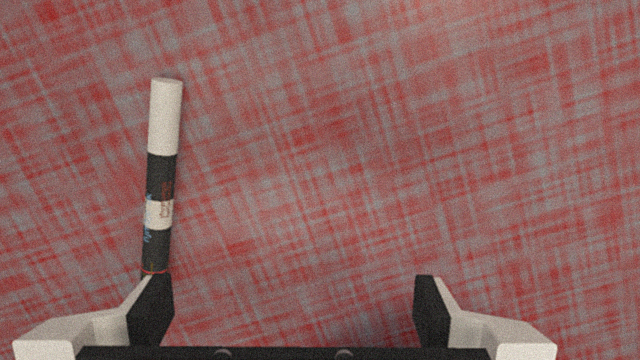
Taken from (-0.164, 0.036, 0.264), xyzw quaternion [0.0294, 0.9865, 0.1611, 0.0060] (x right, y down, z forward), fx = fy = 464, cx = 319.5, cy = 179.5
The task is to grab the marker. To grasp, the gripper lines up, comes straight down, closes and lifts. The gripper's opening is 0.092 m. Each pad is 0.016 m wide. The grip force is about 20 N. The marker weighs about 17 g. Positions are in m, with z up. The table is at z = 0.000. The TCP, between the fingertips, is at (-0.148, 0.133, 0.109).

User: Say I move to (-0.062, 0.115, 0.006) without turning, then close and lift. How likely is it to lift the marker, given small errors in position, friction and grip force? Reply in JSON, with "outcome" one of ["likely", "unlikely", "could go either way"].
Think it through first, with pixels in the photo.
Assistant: Open fingertips: (77, 176) and (234, 177)
Their height above the table: 0.006 m
Way in: clear.
The fingers overlap it by 0.010 m from their tips.
Width at the pads: 0.018 m
Once gripped, the pads press on it head-on.
Weight: about 17 g
Center of mass: (159, 198), 0.013 m horizontally from the middle of where it's gripped
The pads can hold that.
Answer: {"outcome": "likely"}

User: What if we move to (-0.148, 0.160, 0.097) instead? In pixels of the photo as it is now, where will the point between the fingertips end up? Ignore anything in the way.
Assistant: (299, 333)

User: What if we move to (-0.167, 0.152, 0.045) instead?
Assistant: (339, 256)

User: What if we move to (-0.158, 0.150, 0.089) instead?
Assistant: (322, 302)
